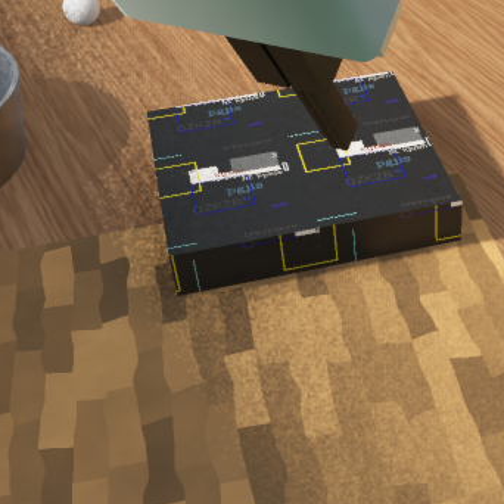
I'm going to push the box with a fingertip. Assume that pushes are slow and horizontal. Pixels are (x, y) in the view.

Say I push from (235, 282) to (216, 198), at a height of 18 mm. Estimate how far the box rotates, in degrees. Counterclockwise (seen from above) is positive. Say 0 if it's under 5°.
-23
